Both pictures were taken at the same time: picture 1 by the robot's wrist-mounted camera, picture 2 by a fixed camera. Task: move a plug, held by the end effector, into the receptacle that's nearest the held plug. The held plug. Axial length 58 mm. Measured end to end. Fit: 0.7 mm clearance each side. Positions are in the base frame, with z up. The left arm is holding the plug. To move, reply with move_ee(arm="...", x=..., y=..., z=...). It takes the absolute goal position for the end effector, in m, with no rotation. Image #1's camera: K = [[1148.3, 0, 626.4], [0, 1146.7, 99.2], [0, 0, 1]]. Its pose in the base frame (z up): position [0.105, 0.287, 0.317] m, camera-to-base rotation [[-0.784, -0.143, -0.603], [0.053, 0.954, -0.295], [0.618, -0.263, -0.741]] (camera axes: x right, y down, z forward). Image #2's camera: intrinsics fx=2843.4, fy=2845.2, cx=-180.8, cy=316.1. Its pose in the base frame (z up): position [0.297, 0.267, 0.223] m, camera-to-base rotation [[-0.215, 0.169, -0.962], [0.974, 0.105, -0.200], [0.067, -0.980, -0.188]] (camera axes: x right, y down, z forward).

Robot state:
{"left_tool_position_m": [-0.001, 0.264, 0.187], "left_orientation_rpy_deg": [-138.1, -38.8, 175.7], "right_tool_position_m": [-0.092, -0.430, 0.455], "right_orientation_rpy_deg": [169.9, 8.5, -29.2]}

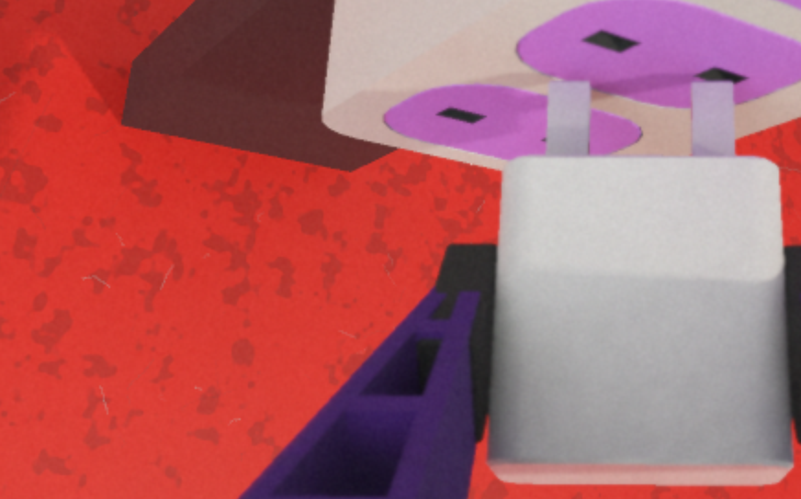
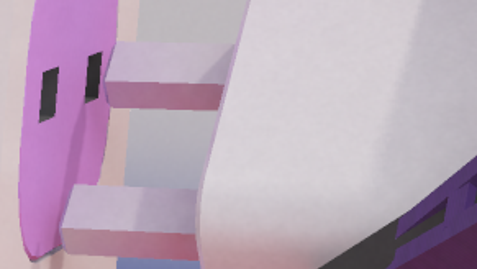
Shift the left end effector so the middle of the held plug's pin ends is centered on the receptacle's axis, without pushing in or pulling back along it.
move_ee(arm="left", x=-0.001, y=0.264, z=0.193)

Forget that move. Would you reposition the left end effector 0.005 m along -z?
move_ee(arm="left", x=-0.001, y=0.264, z=0.182)
